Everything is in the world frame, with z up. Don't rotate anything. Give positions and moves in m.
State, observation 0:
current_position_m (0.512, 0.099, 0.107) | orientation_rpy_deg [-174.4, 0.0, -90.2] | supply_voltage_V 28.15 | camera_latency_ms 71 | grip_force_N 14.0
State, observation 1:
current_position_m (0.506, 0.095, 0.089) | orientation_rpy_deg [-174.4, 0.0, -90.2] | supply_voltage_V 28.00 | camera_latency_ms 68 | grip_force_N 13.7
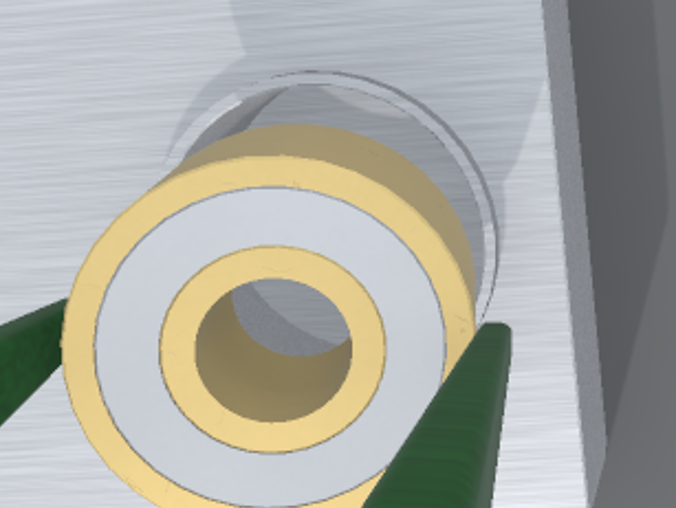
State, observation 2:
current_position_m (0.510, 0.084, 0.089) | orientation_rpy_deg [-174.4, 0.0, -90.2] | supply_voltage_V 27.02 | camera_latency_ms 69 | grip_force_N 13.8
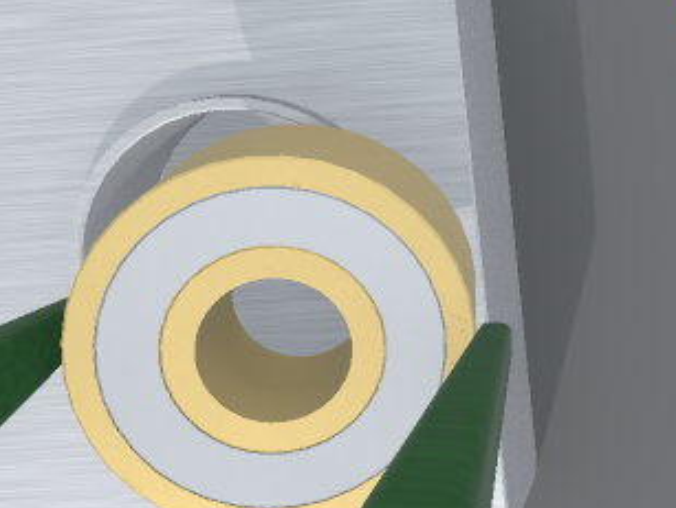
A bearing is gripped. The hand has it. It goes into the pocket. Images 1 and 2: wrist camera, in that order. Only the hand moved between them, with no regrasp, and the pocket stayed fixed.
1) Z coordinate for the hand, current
0.089
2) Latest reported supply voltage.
27.02 V
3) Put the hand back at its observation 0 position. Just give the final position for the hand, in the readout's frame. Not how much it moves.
(0.512, 0.099, 0.107)
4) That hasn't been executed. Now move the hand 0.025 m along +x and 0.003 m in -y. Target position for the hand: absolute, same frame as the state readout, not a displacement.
(0.535, 0.081, 0.089)
